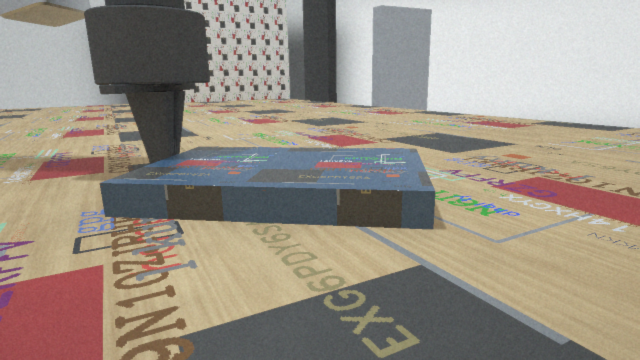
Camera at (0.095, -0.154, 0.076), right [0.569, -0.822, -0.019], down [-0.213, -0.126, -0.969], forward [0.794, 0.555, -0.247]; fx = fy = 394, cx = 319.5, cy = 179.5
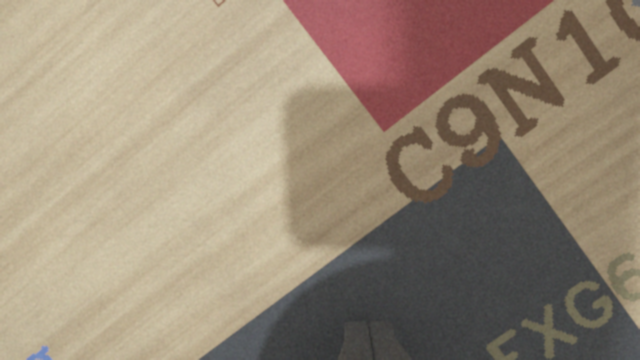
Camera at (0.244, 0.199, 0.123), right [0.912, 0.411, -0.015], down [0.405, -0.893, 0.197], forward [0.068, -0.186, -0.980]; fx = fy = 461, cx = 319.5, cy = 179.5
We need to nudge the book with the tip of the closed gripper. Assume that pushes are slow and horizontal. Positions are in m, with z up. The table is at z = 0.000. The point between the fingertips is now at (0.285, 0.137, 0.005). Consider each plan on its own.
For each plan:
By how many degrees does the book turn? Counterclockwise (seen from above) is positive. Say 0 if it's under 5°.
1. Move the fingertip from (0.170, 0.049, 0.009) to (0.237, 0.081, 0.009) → -16
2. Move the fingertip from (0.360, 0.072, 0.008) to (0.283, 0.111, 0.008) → 21
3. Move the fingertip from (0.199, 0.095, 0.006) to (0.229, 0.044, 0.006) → 11
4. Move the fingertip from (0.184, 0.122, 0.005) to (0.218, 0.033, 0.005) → 17
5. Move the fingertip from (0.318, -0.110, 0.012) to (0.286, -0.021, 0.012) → -10
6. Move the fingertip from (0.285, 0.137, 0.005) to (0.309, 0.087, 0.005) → -9
